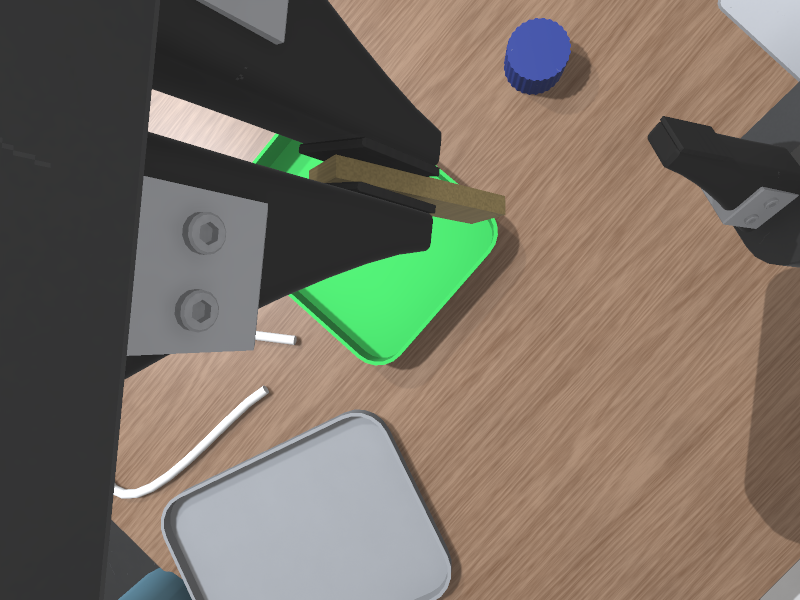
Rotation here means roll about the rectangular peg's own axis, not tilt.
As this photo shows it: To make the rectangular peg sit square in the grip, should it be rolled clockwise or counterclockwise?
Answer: clockwise
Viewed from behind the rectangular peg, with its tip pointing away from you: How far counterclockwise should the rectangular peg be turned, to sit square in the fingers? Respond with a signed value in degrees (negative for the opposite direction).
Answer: -9
